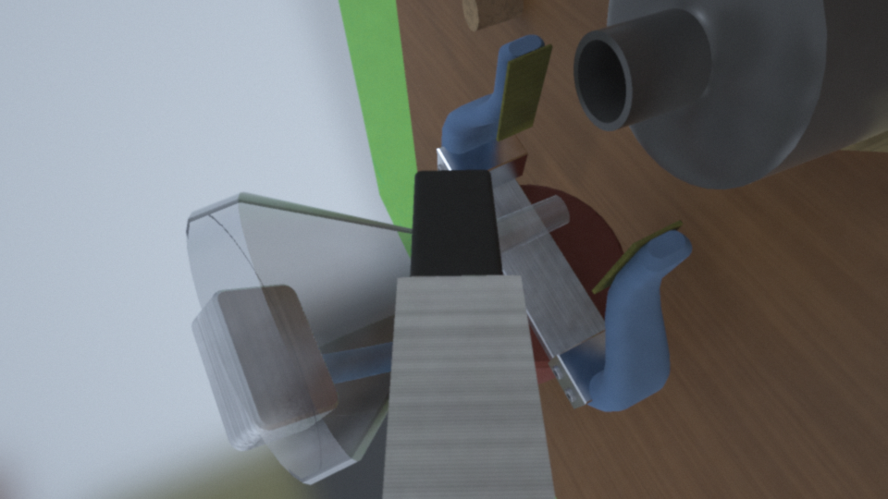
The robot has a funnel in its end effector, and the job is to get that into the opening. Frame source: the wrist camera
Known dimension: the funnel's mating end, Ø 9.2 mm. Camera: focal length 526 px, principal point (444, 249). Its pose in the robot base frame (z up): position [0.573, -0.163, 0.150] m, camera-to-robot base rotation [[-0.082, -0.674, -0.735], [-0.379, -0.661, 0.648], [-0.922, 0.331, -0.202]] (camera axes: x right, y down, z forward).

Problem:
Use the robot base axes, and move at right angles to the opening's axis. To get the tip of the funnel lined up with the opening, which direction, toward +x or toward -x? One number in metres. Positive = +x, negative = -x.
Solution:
0.024

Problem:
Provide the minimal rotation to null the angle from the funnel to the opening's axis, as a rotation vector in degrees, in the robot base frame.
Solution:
[-1, 5, 0]

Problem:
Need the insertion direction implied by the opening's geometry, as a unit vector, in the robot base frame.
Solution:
[0.00, 0.00, -1.00]

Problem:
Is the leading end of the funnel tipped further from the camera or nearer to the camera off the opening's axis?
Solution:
nearer

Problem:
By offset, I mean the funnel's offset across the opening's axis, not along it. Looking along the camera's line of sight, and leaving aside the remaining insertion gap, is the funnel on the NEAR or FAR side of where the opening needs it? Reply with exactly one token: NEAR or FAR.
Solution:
FAR

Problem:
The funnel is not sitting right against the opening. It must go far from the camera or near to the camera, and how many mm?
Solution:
Near to the camera, by 8 mm.

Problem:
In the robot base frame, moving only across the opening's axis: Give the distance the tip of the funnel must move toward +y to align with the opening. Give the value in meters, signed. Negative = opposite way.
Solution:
0.011

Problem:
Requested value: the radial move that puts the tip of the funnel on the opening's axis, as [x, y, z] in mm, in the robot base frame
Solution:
[23.9, 11.4, 0.0]
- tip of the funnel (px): (561, 209)
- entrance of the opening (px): (600, 82)
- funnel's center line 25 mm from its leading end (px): (469, 250)
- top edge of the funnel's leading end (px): (555, 195)
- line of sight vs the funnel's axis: 68°
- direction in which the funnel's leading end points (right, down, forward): [0.90, -0.40, 0.15]
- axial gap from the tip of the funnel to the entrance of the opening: 0.015 m
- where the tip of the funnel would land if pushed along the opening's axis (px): (613, 190)
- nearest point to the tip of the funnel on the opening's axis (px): (543, 100)
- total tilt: 5°
